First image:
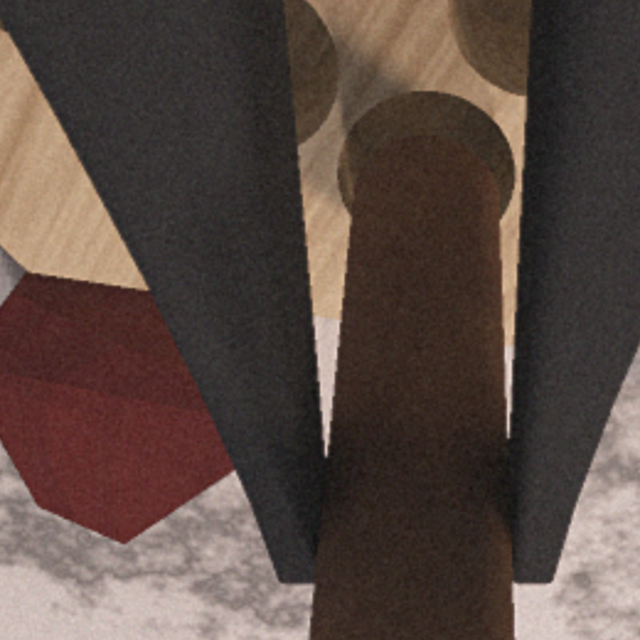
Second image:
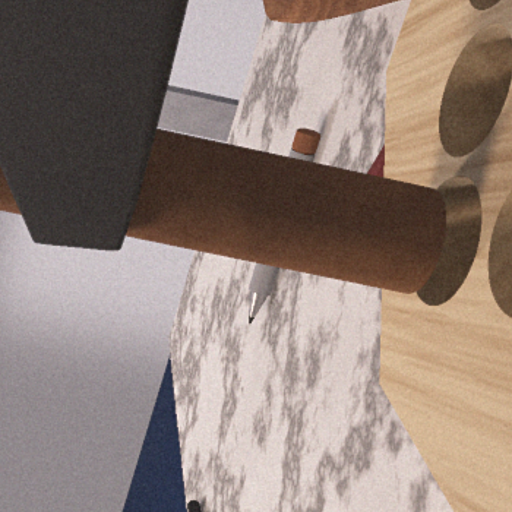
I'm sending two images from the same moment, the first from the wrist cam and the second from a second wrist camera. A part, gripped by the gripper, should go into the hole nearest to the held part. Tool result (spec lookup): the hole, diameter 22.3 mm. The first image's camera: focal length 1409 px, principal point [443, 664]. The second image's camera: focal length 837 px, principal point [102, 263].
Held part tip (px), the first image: [426, 204]
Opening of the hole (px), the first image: [426, 177]
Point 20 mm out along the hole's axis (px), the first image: [425, 264]
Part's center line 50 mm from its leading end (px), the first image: [417, 463]
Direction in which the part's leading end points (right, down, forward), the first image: [0.01, -0.74, 0.67]
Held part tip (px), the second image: [417, 240]
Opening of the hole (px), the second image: [444, 240]
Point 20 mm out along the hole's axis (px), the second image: [329, 217]
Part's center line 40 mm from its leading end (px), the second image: [187, 192]
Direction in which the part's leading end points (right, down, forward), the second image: [0.98, 0.20, 0.08]
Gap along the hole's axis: 3.9 mm
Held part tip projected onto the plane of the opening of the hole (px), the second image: [439, 245]
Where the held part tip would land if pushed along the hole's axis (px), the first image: [426, 188]
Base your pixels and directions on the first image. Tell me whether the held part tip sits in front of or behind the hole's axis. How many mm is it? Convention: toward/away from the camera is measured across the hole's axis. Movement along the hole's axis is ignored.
Behind, 1.5 mm
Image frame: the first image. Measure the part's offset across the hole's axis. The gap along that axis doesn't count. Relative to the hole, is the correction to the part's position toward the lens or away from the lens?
Toward the lens
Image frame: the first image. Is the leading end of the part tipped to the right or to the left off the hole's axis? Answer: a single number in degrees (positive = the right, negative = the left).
0
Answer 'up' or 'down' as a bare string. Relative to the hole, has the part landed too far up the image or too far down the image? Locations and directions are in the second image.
down
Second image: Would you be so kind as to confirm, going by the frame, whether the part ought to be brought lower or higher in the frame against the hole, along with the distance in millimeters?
Higher, 0.9 mm
